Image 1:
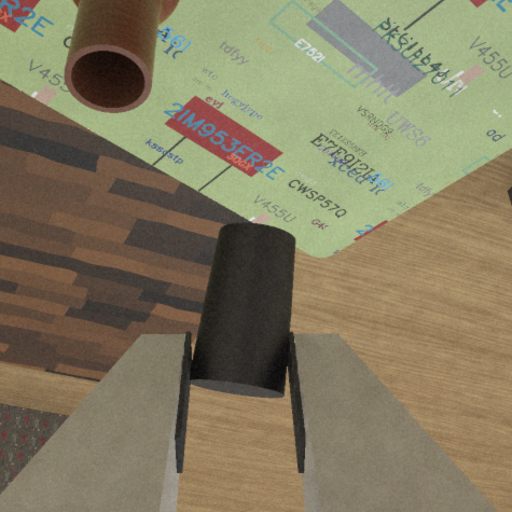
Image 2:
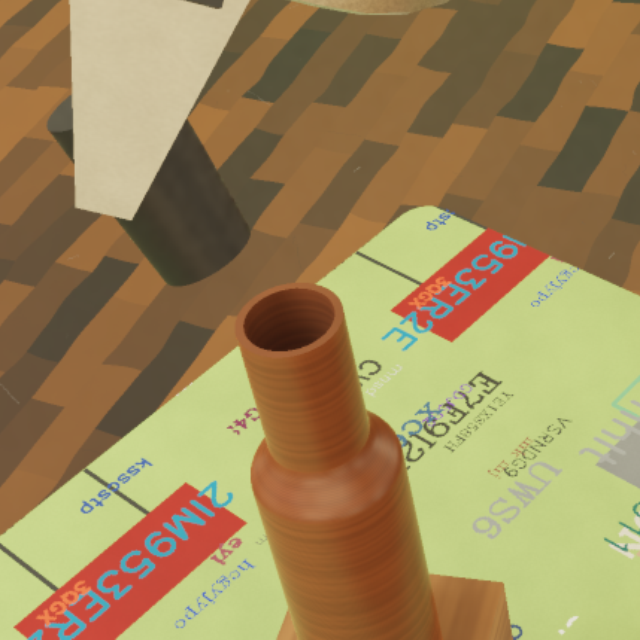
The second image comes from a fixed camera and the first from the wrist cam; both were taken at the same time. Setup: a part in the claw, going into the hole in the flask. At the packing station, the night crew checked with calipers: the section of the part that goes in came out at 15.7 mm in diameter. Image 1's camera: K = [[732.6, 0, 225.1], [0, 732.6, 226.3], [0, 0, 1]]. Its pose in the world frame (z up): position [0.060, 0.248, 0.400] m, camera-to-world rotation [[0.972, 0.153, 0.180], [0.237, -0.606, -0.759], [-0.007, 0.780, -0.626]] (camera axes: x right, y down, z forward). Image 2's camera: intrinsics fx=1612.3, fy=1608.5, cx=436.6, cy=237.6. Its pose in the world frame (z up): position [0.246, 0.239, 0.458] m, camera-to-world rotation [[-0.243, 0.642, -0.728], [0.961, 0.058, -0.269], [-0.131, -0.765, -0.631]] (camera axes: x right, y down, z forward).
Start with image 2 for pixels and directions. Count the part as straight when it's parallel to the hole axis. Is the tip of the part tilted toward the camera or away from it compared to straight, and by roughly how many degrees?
Toward the camera, 13°
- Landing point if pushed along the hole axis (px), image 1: [253, 85]
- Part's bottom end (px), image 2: [207, 254]
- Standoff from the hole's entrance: 42.0 mm
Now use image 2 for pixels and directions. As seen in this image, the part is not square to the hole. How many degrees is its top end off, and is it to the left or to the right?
16 degrees, to the left
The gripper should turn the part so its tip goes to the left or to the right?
So the tip goes to the left.
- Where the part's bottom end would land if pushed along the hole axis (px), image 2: [266, 455]
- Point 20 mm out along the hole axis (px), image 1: [97, 145]
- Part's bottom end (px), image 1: [257, 236]
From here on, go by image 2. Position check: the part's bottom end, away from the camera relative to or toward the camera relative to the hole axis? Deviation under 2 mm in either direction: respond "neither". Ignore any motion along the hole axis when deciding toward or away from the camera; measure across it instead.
Toward
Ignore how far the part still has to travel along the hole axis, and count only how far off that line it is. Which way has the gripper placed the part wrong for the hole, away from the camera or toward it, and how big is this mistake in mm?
Toward the camera, 30.3 mm.
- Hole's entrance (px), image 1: [108, 80]
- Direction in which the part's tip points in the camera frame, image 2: [0.45, 0.77, 0.45]
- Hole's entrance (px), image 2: [289, 319]
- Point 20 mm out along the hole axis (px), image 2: [266, 230]
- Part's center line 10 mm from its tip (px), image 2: [170, 198]
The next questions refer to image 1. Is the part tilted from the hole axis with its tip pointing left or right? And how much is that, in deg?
Right, 6°
